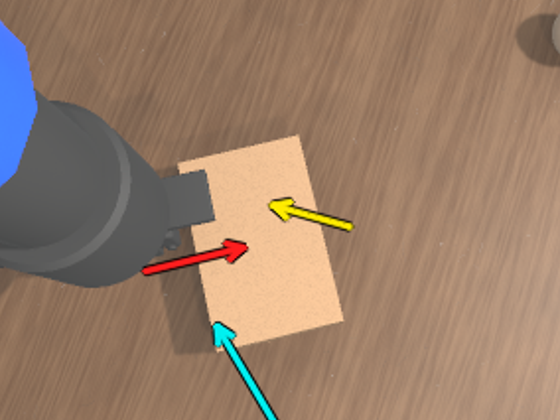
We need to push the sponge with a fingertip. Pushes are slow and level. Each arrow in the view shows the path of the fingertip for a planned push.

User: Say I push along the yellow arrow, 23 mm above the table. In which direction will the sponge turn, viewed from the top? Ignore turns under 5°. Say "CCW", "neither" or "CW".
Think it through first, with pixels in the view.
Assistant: The push goes from (349, 226) to (273, 205).
In the view, it goes mostly left.
The center of mass is at (262, 244).
The push's line passes above the center of mass.
Pushing left, above the center of mass, turns it counterclockwise.
Answer: CCW
